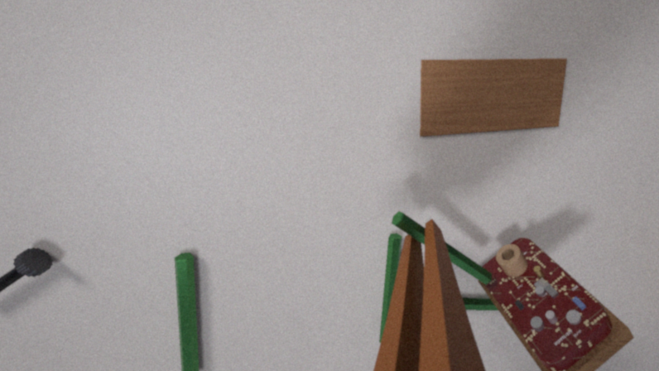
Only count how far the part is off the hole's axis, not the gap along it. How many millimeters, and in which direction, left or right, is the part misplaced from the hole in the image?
18 mm, left
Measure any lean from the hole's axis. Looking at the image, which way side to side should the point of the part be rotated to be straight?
Left
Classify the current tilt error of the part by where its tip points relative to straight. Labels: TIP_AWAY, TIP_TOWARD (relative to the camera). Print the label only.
TIP_AWAY
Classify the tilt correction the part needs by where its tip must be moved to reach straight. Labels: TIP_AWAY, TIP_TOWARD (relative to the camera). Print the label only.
TIP_TOWARD
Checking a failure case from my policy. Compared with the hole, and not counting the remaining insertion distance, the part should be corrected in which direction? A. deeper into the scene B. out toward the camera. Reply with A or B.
A
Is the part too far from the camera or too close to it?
Too close to the camera, by 7 mm.
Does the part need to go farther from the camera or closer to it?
Farther from the camera, by 7 mm.
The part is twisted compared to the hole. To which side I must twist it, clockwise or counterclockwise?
Counterclockwise
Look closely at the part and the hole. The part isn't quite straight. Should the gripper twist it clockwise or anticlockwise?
anticlockwise
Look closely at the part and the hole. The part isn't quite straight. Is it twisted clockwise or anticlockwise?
clockwise
